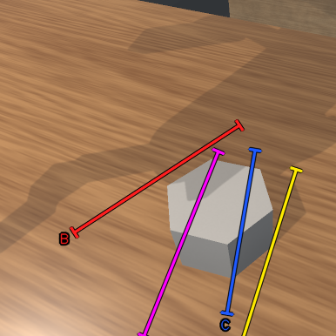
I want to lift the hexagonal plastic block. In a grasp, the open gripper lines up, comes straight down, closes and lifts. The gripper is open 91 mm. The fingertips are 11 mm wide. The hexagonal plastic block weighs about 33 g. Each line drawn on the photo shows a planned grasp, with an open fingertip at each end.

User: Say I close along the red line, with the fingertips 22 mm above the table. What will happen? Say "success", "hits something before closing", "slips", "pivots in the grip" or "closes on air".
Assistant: closes on air
